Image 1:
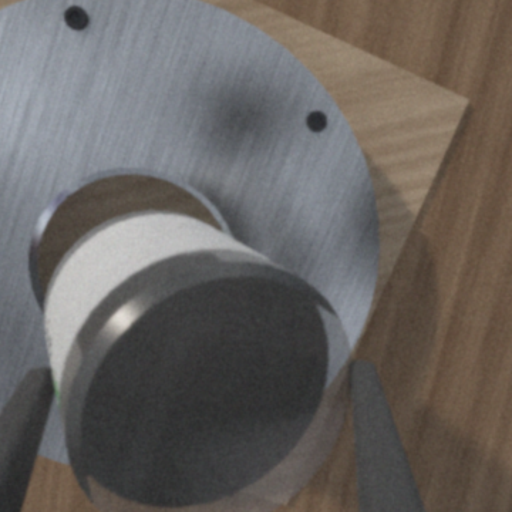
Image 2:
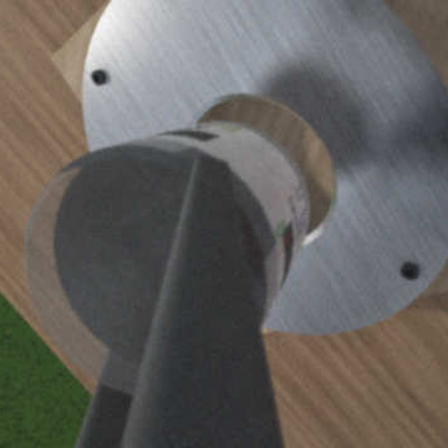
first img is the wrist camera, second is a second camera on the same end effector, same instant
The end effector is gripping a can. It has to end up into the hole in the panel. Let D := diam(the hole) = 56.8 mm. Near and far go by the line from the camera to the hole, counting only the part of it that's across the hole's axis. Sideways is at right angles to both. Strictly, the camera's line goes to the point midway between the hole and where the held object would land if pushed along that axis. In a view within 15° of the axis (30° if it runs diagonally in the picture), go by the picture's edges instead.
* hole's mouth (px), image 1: (135, 270)
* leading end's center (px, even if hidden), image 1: (152, 307)
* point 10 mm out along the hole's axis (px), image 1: (129, 279)
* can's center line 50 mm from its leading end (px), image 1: (214, 392)
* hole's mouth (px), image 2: (254, 176)
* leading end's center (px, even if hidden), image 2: (226, 205)
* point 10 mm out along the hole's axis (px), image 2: (240, 189)
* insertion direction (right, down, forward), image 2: [0.44, -0.40, 0.80]
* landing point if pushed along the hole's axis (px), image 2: (270, 161)
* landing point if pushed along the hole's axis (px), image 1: (168, 275)

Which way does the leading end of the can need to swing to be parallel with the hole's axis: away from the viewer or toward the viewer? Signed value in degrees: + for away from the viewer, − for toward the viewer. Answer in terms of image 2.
-21

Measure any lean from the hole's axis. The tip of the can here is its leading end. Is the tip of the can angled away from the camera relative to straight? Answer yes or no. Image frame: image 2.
yes

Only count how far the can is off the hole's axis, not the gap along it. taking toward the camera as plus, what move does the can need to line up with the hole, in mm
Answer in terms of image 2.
-9.6 mm

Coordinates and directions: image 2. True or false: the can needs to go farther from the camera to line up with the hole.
True

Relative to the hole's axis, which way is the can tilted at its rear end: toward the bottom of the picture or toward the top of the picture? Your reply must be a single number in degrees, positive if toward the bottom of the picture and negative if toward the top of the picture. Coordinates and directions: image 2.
-2

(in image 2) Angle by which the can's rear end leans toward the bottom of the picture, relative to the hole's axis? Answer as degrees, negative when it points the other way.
-2
